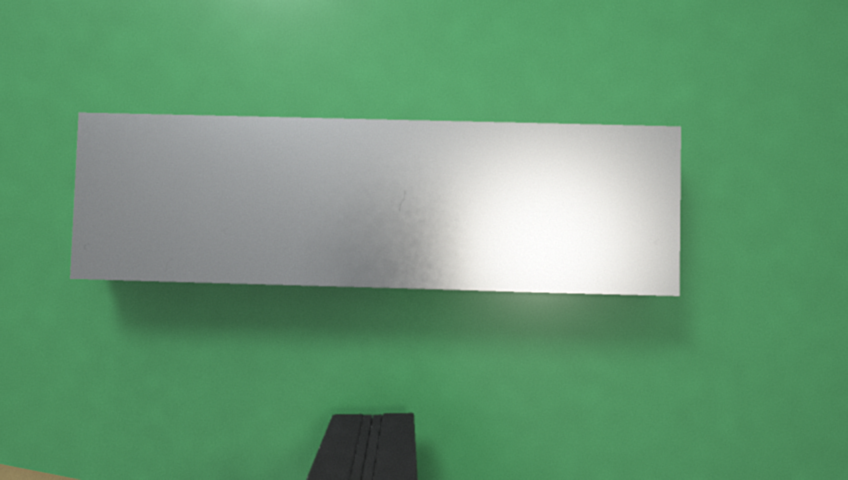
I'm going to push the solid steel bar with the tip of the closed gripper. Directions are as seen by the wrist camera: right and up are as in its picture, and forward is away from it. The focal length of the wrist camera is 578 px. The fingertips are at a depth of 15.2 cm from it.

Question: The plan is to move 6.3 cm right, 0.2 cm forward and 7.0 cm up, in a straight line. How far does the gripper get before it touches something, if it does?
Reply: About 4.3 cm

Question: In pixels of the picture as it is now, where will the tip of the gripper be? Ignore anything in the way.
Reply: [613, 185]

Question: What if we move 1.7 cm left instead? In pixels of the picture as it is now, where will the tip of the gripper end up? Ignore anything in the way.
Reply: [310, 449]

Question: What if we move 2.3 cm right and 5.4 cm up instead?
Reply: [460, 243]
